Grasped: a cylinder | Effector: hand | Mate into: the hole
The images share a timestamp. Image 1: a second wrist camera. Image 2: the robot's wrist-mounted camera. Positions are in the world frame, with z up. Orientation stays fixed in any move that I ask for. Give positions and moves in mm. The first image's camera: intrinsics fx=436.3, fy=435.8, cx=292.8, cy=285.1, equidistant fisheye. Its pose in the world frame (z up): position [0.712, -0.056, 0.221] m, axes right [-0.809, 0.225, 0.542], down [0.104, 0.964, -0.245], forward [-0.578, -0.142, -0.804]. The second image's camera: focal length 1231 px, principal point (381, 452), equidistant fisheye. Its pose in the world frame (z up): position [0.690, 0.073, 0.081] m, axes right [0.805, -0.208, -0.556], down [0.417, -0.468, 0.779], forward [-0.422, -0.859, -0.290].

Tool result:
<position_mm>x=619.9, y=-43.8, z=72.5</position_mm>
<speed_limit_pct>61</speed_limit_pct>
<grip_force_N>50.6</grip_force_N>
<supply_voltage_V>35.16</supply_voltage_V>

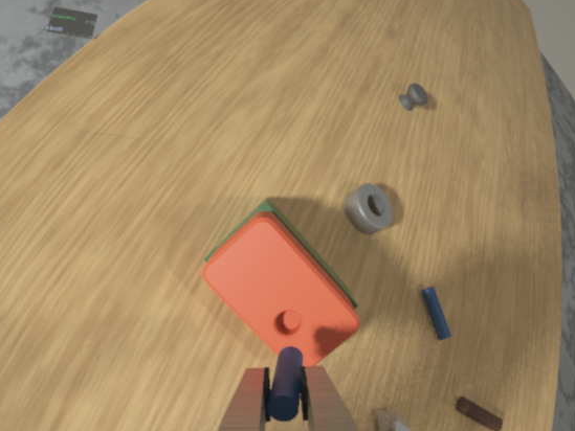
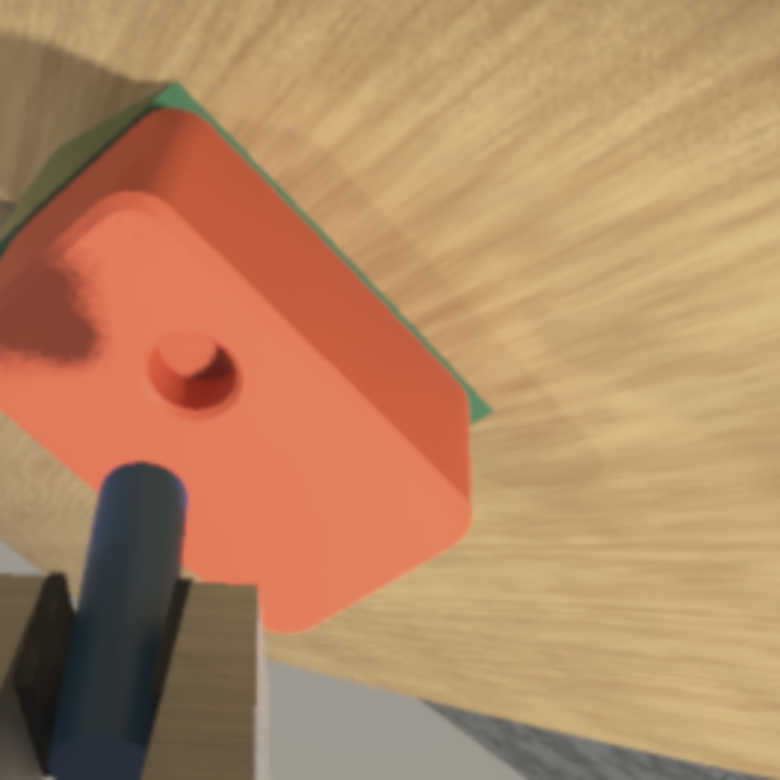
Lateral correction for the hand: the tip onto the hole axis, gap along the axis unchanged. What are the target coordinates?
x=620.3, y=-47.2, z=74.1
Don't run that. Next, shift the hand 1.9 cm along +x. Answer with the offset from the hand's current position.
x=19.0, y=0.0, z=0.0
